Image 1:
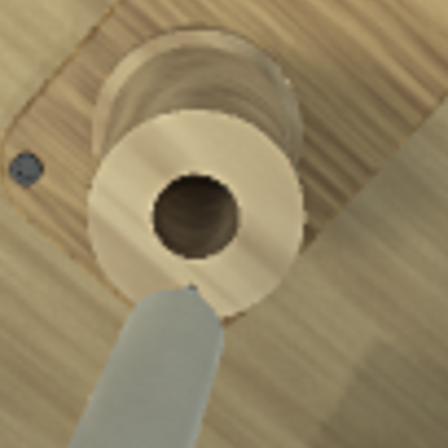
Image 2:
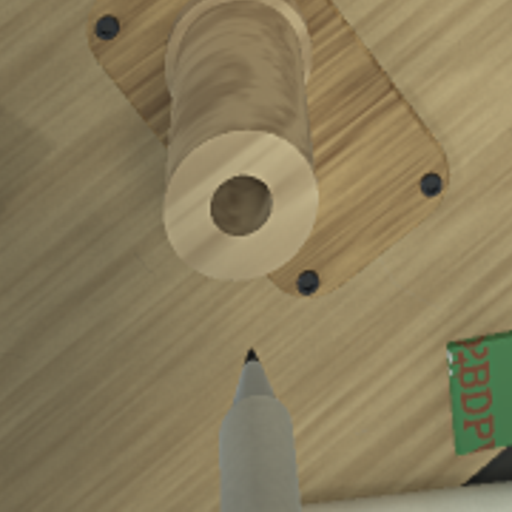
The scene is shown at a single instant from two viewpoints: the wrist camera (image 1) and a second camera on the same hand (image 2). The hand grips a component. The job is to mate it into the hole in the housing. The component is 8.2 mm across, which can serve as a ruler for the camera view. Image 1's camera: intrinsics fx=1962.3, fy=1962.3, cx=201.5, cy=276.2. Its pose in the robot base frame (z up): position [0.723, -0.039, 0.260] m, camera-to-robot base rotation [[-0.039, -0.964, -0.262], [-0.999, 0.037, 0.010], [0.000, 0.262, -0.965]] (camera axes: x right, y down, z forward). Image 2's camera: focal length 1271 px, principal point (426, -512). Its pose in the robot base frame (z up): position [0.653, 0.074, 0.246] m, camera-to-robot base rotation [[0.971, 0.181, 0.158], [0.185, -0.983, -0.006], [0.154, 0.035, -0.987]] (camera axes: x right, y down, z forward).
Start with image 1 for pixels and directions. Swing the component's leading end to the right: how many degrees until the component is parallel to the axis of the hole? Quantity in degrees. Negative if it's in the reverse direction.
-5
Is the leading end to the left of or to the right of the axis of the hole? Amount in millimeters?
left, 0.2 mm
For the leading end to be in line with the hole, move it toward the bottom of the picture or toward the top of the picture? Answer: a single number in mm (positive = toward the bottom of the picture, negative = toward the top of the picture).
0.9
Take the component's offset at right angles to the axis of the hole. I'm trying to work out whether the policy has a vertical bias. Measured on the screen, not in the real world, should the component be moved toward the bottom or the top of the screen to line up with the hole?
Bottom
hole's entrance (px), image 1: (195, 217)
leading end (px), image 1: (192, 288)
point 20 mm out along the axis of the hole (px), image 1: (195, 266)
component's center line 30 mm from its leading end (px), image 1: (151, 396)
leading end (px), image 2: (251, 352)
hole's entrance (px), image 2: (241, 205)
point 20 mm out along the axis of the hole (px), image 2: (242, 294)
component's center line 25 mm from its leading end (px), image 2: (259, 497)
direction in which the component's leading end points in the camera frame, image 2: [-0.17, 0.06, 0.98]
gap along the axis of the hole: 31.0 mm
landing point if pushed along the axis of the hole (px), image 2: (247, 204)
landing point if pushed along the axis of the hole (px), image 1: (193, 209)
